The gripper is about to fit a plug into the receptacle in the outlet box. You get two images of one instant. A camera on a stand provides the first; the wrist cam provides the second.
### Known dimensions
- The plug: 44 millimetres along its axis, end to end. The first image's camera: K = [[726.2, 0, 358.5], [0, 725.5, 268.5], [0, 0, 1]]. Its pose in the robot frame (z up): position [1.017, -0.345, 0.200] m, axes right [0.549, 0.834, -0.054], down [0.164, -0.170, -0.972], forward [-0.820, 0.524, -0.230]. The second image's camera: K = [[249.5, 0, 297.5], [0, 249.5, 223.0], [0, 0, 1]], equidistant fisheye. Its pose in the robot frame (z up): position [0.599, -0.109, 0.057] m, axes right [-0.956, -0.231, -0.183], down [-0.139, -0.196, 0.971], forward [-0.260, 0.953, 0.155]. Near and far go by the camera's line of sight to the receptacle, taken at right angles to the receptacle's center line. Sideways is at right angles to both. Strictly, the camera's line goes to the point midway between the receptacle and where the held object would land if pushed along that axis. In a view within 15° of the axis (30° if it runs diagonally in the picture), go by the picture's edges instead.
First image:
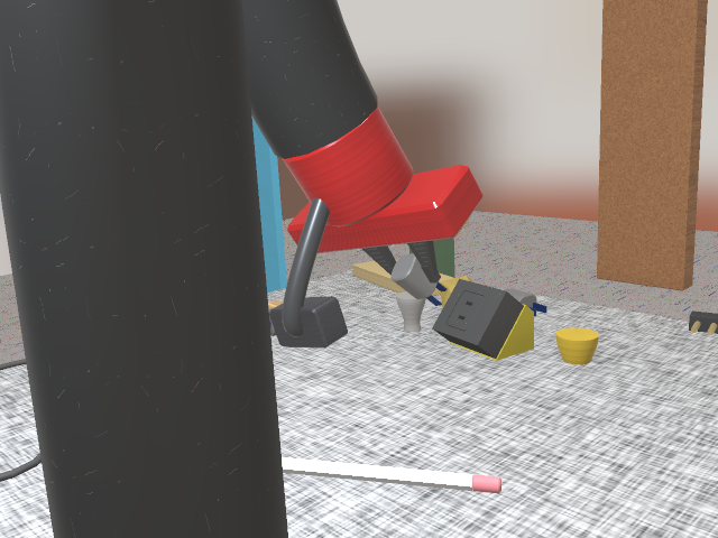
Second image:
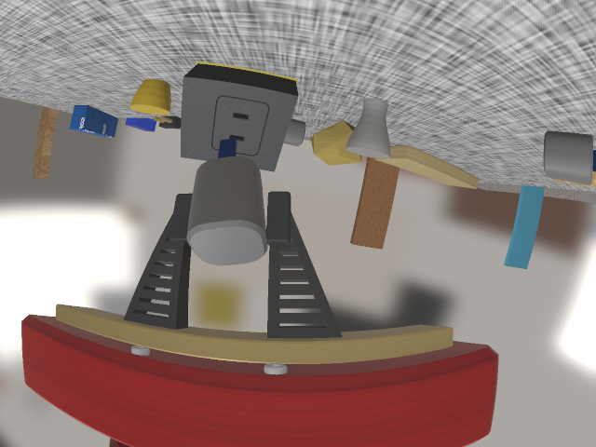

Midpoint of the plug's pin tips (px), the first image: (441, 297)
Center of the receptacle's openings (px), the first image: (465, 310)
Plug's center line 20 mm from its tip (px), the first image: (424, 283)
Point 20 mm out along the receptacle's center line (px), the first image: (449, 298)
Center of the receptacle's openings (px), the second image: (238, 127)
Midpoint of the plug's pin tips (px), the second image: (231, 152)
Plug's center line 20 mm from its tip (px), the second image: (229, 188)
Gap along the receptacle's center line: 27 mm
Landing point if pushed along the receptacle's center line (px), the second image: (239, 121)
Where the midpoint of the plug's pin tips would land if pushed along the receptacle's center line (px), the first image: (463, 314)

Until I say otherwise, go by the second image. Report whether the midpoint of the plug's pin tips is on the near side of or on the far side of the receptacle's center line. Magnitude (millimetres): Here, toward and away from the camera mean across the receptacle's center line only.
3 mm to the near side

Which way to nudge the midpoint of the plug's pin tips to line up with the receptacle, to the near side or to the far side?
Far side

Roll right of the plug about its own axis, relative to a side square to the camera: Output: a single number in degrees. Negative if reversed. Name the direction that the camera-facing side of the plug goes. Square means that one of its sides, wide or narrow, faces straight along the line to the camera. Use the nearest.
-13

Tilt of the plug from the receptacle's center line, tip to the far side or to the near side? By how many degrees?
2 degrees to the near side

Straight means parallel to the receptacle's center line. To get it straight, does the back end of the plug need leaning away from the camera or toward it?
Toward the camera

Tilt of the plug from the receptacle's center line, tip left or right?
Left

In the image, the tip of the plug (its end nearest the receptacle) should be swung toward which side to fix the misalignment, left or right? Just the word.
right

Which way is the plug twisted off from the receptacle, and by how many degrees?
Counterclockwise, 17°
